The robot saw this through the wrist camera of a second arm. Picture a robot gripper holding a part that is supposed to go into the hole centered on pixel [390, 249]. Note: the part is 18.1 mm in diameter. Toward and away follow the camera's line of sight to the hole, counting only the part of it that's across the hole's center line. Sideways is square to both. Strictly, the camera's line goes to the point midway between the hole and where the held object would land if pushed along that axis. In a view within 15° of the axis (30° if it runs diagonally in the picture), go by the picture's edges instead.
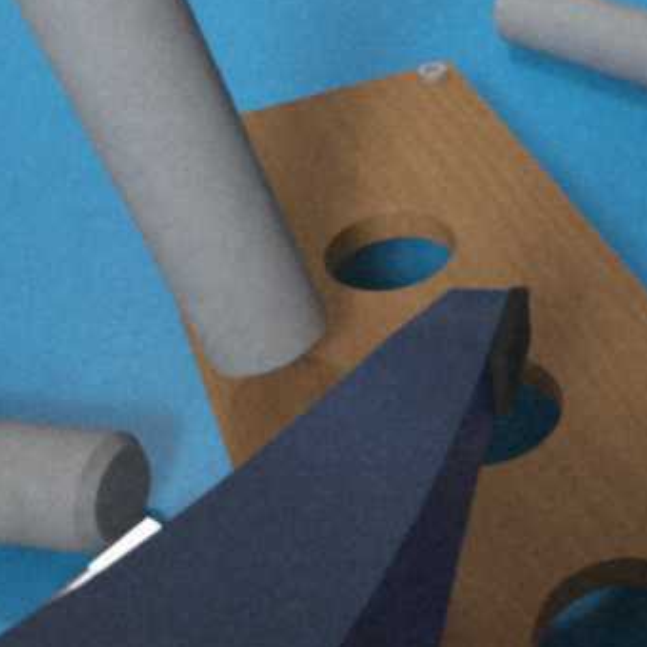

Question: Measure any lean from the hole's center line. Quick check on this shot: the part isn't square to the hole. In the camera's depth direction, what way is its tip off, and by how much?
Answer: Toward the camera, 7°
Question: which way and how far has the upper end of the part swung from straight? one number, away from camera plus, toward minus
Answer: +7°
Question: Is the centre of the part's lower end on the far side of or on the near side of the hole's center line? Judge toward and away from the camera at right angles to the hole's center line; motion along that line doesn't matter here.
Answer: near side
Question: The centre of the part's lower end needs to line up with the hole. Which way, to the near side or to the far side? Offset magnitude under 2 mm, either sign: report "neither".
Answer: far side
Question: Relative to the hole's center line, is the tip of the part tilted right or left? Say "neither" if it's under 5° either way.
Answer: right
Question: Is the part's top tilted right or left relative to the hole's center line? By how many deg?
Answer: left, 8°
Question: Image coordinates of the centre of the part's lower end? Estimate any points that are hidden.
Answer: [273, 345]
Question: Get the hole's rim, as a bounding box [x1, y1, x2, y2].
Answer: [324, 211, 455, 291]
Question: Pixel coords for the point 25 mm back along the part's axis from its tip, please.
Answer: [205, 206]
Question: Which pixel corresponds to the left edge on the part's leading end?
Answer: [226, 362]
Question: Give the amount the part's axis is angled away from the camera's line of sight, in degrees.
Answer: 58°
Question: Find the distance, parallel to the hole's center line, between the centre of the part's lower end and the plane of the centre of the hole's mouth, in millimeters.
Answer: 6 mm
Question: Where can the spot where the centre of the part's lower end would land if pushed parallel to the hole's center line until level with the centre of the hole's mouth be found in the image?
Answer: [281, 373]
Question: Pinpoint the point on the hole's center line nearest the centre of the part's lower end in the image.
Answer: [385, 223]
